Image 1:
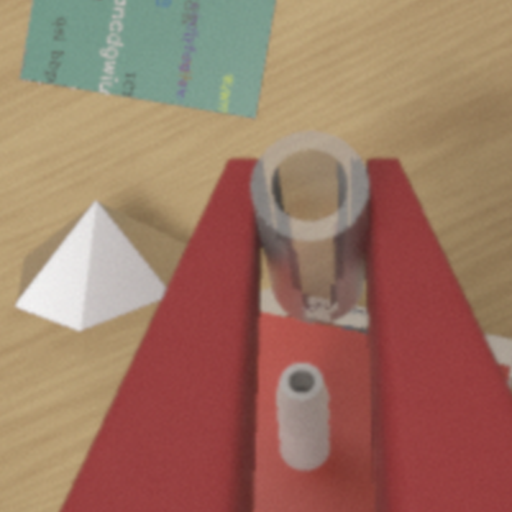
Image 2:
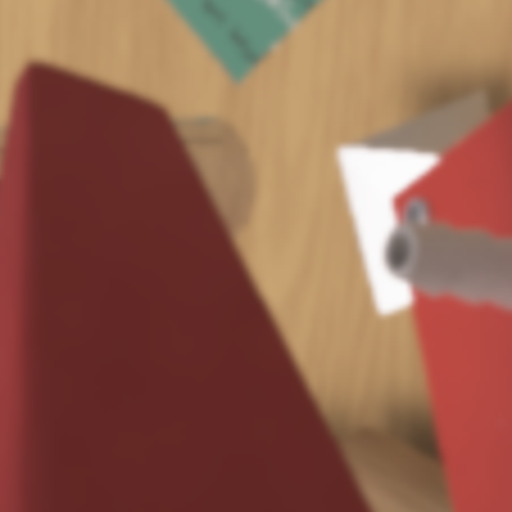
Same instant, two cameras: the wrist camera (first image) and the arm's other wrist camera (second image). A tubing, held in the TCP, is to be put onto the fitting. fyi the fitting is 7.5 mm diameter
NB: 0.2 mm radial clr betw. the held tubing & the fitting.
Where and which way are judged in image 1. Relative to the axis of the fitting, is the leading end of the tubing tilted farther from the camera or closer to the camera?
farther
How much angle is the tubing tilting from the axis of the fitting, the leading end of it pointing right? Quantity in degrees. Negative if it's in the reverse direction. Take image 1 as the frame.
1
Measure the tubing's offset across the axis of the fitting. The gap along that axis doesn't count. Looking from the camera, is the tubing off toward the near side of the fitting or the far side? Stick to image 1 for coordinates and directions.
Far side
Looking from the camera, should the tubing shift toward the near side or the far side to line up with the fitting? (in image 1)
Near side
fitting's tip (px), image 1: (301, 381)
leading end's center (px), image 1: (317, 279)
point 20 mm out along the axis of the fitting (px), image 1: (297, 302)
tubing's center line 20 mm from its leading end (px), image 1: (313, 227)
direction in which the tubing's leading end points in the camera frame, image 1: [0.05, 0.34, 0.94]
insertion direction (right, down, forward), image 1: [0.04, 0.61, 0.79]
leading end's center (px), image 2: (214, 179)
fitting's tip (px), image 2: (398, 251)
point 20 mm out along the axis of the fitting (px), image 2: (225, 217)
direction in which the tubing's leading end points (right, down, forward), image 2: [0.82, 0.04, 0.56]
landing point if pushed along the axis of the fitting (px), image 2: (404, 217)
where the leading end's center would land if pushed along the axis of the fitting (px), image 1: (319, 367)
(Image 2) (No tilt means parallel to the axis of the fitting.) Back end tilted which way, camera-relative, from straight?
Toward the camera.
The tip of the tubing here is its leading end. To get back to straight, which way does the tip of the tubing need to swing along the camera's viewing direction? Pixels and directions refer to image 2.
Toward the camera
